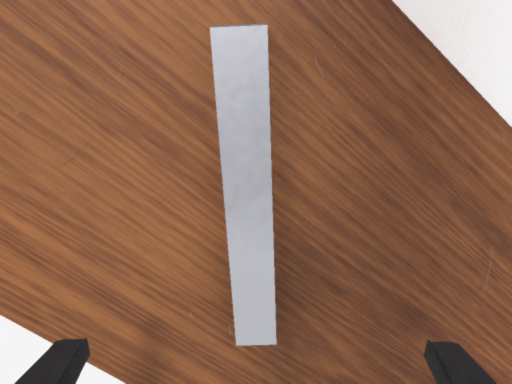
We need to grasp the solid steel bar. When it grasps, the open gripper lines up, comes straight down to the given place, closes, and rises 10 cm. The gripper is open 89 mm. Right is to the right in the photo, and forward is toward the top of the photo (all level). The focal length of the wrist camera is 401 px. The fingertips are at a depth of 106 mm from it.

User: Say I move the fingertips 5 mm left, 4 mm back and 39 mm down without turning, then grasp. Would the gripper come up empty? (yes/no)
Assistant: yes

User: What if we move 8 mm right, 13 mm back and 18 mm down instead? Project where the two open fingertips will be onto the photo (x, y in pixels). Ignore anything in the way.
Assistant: (142, 333) and (421, 334)

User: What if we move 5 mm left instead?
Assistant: (68, 345) and (404, 347)

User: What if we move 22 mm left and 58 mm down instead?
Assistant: (91, 233) and (315, 234)

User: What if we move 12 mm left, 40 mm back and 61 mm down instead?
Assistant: (129, 309) and (329, 310)
